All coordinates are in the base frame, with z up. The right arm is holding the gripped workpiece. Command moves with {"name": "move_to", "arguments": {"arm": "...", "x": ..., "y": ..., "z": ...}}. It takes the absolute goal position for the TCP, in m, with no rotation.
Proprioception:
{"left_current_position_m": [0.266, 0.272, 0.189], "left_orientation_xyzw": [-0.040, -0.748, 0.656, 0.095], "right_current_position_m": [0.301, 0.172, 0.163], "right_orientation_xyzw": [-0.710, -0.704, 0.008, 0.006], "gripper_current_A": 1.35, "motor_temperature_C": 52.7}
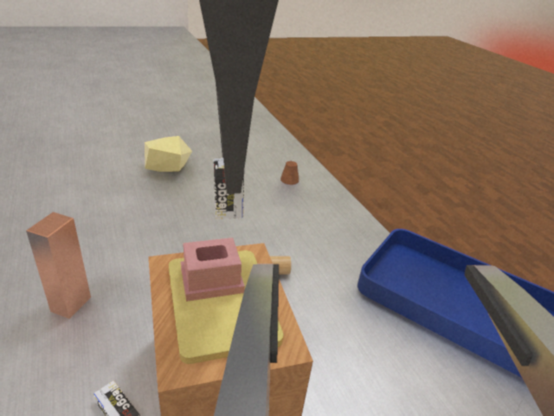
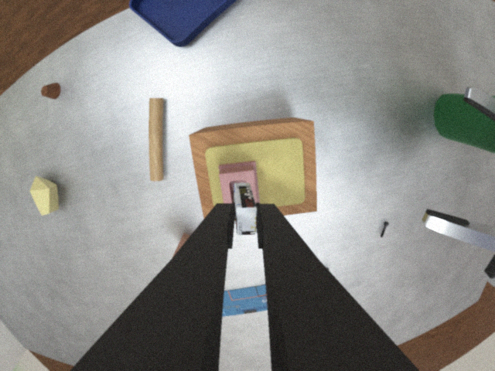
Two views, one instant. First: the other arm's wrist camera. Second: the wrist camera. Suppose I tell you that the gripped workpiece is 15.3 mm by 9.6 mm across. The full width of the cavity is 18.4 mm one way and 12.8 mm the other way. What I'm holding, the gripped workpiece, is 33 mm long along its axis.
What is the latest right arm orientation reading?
[-0.710, -0.704, 0.008, 0.006]

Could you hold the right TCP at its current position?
{"name": "move_to", "arguments": {"arm": "right", "x": 0.301, "y": 0.172, "z": 0.163}}
